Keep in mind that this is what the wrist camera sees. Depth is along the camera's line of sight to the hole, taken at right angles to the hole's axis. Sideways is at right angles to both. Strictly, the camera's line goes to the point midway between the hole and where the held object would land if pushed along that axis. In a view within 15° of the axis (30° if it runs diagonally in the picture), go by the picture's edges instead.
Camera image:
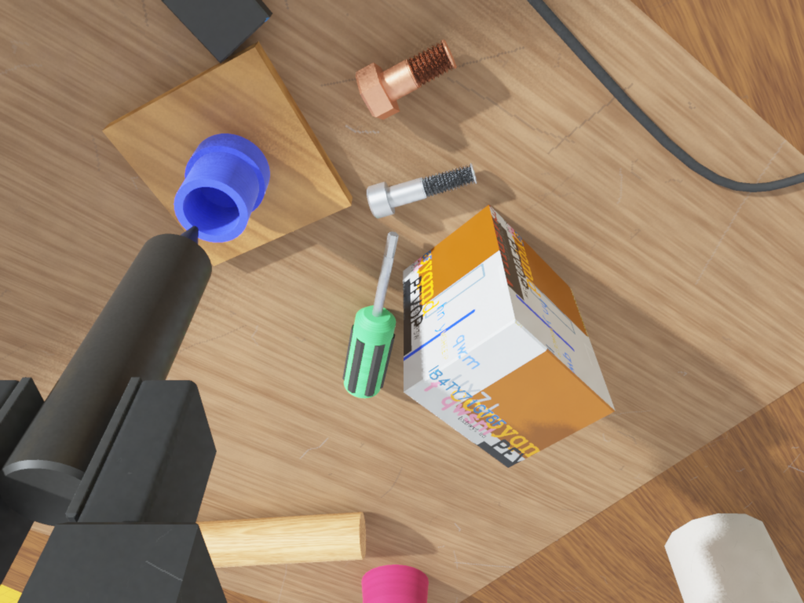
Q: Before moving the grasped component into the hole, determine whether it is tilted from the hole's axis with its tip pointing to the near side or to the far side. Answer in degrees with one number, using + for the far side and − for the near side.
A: 1

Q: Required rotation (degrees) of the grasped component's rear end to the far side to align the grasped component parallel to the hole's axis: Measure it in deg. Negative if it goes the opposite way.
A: 1

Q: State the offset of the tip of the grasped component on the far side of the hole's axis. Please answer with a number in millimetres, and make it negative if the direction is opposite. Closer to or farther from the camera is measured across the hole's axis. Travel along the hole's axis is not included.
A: 3

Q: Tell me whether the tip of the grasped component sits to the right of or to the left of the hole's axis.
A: Left
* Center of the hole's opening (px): (211, 211)
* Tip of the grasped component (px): (194, 229)
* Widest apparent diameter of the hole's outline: 59 px
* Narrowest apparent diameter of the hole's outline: 46 px
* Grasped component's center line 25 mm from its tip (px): (170, 274)
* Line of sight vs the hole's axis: 34°
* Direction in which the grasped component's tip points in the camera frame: [0.00, -0.60, 0.80]
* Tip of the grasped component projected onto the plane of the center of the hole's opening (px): (201, 216)
